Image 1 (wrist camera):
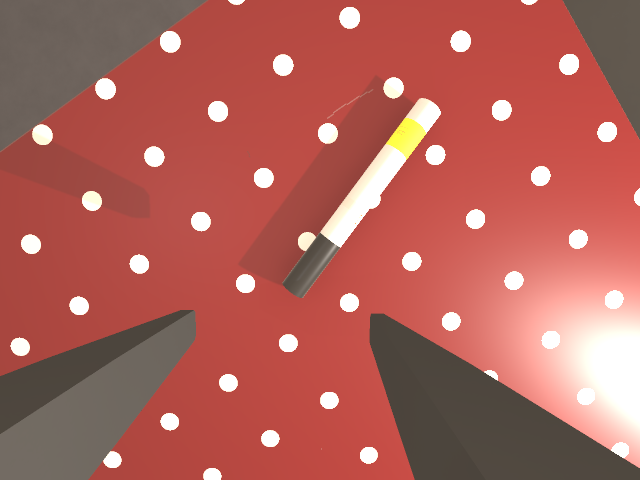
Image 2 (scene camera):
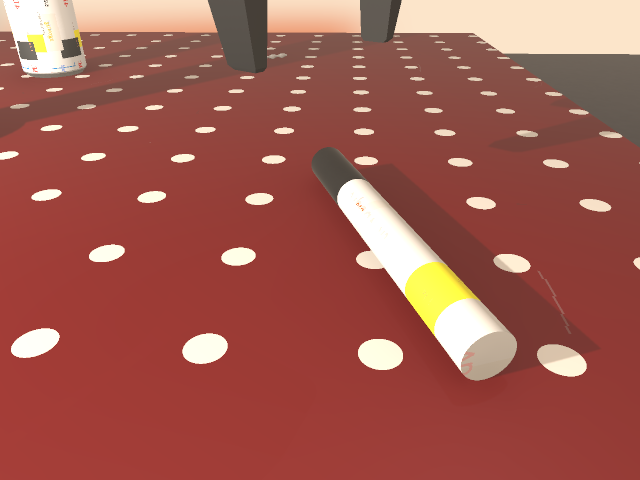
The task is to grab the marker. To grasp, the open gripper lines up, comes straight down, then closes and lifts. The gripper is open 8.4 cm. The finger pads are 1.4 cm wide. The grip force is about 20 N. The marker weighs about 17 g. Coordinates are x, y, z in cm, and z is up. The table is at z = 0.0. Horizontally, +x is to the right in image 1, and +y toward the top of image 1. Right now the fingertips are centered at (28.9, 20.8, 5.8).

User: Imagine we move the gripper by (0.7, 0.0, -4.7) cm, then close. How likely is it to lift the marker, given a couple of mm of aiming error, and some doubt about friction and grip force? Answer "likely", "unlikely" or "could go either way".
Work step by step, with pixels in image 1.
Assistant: Open fingertips: (235, 297) and (368, 299)
Their height above the table: 1.1 cm
Way in: clear.
The fingers overlap it by 0.6 cm from their tips.
They meet a corner or a slope.
That's too steep for friction to hold.
Answer: unlikely

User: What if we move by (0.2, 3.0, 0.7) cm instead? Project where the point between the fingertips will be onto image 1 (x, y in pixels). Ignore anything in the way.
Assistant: (285, 268)

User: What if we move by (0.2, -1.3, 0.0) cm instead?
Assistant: (287, 352)

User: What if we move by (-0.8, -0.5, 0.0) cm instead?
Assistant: (267, 335)

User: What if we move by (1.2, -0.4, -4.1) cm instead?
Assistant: (309, 306)
